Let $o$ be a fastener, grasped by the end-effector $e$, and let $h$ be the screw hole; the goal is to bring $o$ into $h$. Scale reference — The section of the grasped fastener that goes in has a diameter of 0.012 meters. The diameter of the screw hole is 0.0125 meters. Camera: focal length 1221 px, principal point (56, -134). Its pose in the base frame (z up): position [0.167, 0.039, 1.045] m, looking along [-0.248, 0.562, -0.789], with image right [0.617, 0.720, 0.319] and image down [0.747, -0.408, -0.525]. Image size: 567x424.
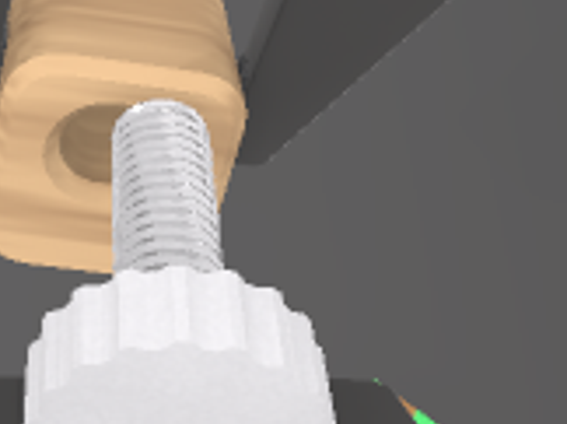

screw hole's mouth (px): (109, 155)
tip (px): (159, 134)
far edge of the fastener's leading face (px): (162, 169)
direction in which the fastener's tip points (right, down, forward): [0.03, -0.50, 0.87]
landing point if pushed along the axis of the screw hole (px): (159, 126)
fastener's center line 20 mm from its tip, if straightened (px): (173, 256)
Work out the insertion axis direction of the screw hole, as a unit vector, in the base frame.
[-0.56, 0.69, -0.46]
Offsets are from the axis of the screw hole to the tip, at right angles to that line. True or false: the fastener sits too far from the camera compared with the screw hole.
False
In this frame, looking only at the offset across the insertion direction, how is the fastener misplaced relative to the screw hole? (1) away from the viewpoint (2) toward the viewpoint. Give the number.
2
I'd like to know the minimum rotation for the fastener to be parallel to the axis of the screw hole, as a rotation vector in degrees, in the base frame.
[-3, -2, 1]
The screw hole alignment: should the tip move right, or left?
left
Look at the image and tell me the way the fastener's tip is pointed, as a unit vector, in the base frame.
[-0.57, 0.71, -0.41]
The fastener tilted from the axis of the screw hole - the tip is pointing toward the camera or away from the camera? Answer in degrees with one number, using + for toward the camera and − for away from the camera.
2.4
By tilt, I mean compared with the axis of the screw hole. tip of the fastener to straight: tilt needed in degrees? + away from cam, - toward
+2.4°
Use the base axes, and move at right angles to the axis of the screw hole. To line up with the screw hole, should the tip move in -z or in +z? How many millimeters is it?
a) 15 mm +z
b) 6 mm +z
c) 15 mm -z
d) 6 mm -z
d
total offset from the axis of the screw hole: 8 mm
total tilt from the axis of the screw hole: 3.1 deg
